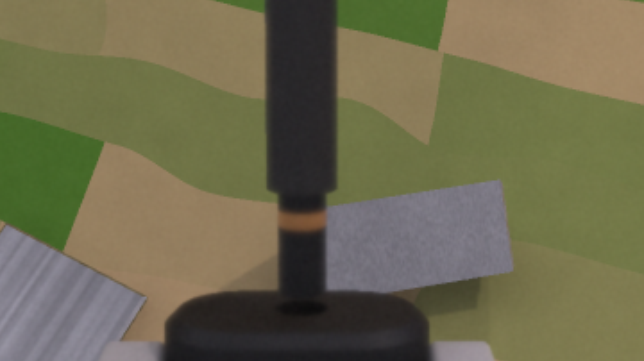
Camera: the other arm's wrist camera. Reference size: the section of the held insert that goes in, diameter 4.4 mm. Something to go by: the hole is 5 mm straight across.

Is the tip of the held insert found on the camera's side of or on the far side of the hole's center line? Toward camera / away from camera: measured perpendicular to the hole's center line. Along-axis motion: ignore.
Camera's side
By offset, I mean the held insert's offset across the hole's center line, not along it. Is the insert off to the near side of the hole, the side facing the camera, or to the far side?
near
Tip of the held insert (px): (302, 291)
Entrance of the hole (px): (301, 308)
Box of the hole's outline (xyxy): [275, 299, 327, 316]
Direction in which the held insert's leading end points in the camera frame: [0.00, 0.98, 0.18]
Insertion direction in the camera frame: [0.00, 0.98, 0.18]
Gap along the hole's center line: 3 mm
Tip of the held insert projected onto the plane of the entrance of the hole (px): (302, 318)
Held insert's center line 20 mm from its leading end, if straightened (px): (301, 78)
